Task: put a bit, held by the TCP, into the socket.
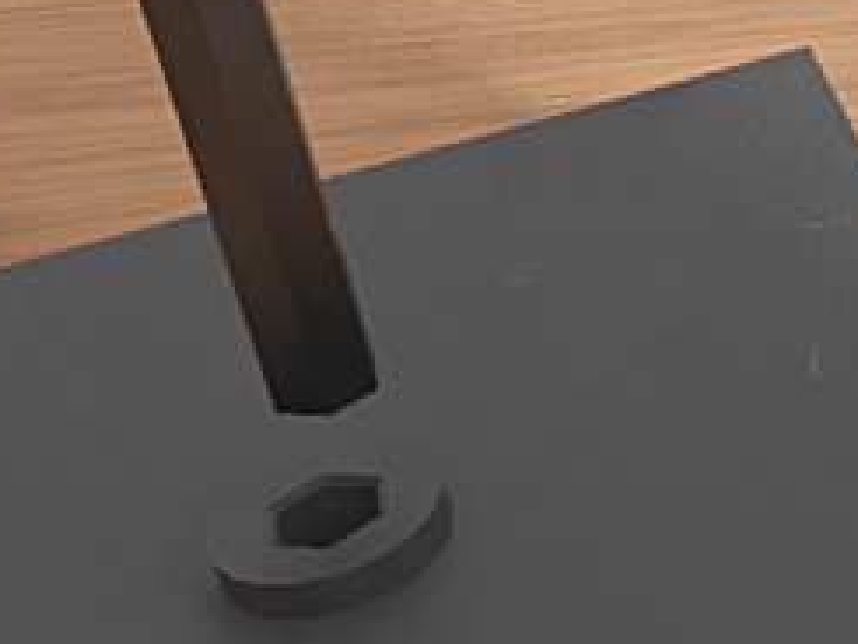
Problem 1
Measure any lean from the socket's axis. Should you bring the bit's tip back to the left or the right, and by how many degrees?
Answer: The right, 2°
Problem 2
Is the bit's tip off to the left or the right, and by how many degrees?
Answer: The left, 2°
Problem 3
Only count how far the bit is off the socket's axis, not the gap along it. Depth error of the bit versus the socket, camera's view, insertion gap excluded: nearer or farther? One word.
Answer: farther
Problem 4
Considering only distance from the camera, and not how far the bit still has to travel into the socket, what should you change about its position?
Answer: Move it closer to the camera
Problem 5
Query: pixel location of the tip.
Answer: (327, 391)
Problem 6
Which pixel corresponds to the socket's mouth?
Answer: (324, 510)
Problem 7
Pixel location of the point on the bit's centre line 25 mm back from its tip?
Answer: (220, 53)
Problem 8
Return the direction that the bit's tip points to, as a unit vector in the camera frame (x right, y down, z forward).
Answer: [0.18, 0.82, 0.55]
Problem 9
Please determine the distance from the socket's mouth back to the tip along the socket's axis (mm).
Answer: 7.8 mm
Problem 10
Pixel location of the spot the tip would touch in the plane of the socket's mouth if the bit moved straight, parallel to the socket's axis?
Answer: (361, 484)
